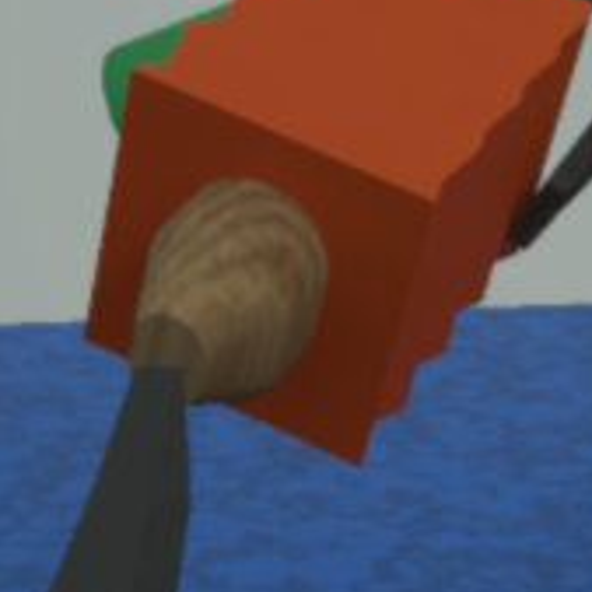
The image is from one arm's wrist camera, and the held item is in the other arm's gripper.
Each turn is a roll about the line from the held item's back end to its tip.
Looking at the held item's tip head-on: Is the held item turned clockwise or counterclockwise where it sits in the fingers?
counterclockwise
